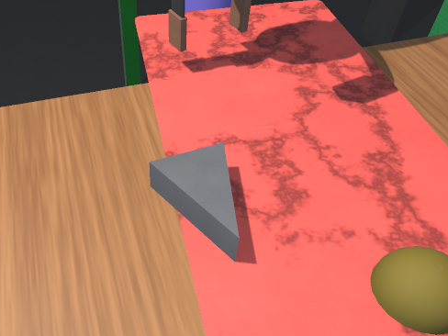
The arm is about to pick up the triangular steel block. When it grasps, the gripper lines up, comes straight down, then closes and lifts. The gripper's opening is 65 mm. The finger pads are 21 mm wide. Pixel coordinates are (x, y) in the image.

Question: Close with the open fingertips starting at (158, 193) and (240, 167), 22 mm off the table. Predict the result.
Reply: It's held firmly, and lifts cleanly.
